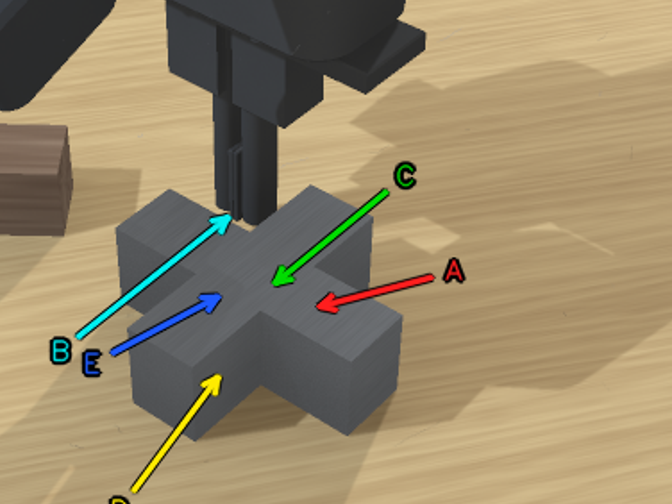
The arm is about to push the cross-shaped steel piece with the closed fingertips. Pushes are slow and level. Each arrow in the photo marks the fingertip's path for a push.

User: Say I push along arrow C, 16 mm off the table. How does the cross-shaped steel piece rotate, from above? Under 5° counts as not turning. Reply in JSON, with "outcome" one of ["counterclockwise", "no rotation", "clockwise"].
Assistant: {"outcome": "no rotation"}
